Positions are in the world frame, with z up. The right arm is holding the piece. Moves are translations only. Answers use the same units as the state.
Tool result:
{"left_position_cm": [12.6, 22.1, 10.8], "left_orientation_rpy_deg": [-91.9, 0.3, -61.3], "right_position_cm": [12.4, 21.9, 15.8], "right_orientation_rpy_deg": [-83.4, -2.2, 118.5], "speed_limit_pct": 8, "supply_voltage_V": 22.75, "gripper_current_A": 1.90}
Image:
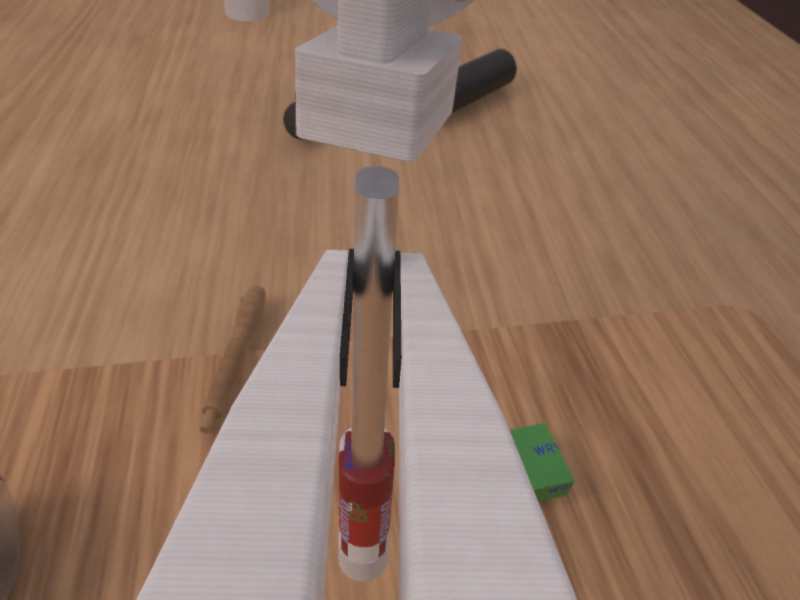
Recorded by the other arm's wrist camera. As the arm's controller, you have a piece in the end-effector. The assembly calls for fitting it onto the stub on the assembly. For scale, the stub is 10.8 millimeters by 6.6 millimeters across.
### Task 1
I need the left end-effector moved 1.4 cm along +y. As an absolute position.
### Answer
[12.6, 23.5, 10.8]
